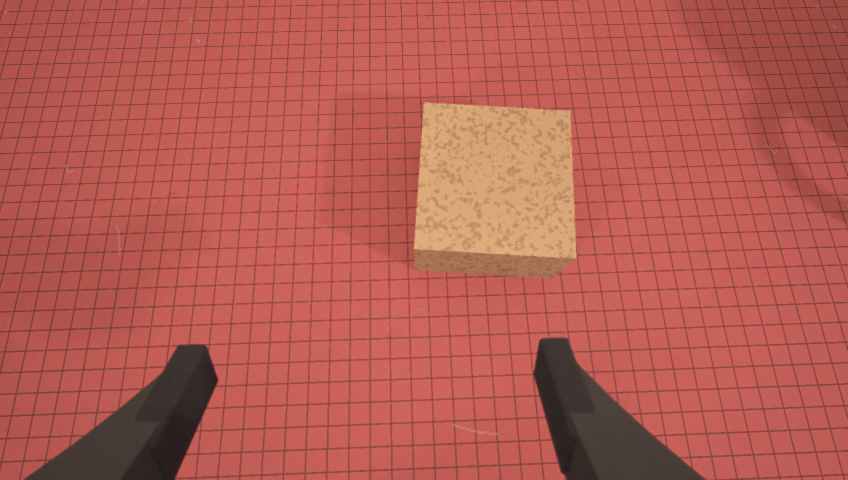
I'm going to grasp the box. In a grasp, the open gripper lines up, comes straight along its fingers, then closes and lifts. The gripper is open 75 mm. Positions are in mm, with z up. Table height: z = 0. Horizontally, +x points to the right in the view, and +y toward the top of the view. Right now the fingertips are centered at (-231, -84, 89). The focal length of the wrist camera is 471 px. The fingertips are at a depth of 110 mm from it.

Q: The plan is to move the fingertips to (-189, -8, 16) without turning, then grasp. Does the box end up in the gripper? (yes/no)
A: yes

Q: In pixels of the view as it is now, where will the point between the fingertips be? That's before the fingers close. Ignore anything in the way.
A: (493, 189)

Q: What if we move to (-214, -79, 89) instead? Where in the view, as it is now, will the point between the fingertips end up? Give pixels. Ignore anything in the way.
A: (449, 339)
